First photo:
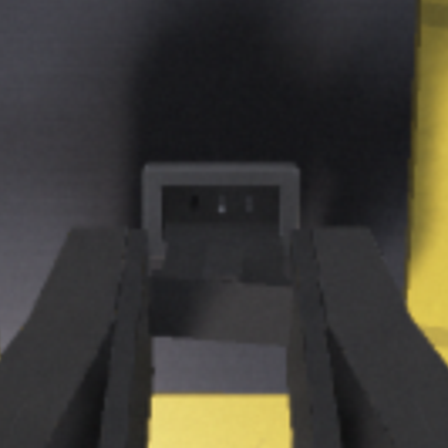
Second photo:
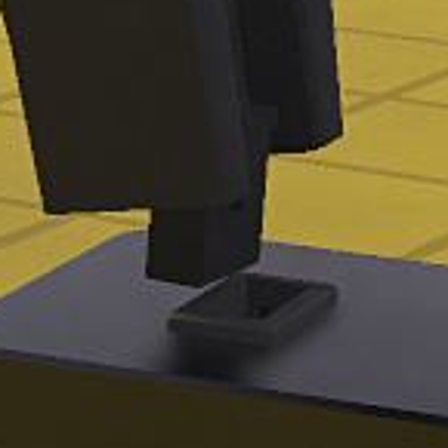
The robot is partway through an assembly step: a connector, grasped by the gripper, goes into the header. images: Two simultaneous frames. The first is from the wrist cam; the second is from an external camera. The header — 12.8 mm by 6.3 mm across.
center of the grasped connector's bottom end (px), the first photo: (225, 263)
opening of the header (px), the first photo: (221, 214)
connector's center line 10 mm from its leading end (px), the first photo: (221, 295)
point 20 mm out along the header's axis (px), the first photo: (218, 283)
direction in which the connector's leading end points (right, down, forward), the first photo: [0.05, -0.32, 0.95]
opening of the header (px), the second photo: (254, 298)
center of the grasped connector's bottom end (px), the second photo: (202, 271)
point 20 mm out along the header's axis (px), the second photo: (263, 78)
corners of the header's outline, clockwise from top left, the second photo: (194, 310), (247, 277), (312, 286), (261, 320)
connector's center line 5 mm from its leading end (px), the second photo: (207, 217)
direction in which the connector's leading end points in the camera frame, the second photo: [-0.07, 0.98, 0.19]
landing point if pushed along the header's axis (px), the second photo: (202, 292)
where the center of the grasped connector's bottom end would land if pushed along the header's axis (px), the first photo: (225, 256)
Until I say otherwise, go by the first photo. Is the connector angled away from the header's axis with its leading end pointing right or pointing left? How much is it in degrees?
right, 1°
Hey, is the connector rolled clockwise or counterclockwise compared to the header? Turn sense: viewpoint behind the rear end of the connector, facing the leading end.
clockwise
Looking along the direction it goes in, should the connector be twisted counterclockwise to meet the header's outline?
Yes.
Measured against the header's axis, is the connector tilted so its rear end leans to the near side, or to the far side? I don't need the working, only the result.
near side
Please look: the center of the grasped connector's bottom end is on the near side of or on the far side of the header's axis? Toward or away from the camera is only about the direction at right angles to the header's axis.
far side
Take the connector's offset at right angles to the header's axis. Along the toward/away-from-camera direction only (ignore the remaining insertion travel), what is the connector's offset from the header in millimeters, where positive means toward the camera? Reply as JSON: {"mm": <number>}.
{"mm": -4.8}
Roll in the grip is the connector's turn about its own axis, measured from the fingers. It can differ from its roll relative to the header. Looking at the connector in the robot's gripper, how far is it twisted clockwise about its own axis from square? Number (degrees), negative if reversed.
4
